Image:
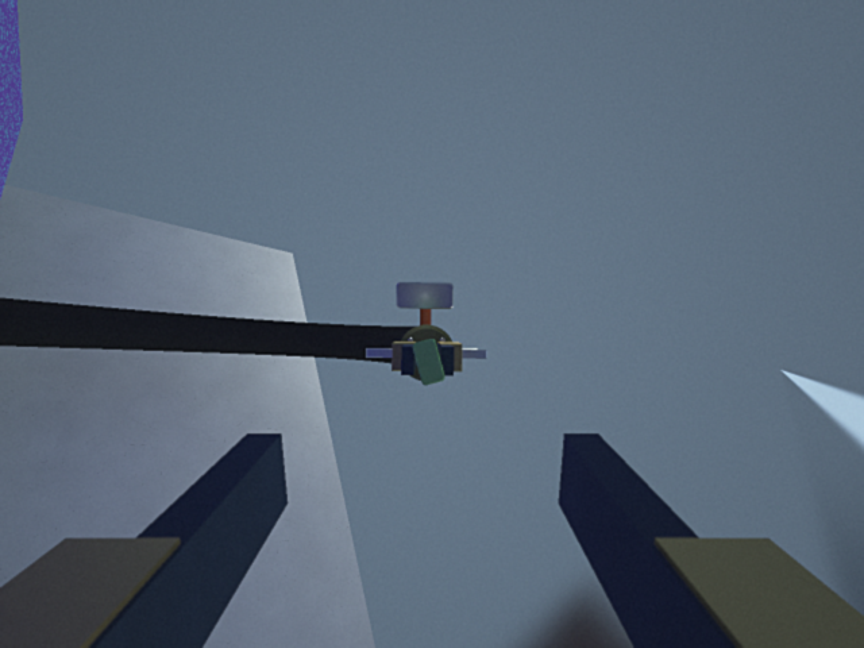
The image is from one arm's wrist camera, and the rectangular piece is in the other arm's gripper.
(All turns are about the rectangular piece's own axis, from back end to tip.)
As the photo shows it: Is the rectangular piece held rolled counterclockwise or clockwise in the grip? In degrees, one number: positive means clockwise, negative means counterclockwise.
-16

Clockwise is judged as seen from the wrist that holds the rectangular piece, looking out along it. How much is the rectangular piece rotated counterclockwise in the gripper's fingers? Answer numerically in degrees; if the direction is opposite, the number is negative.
-16
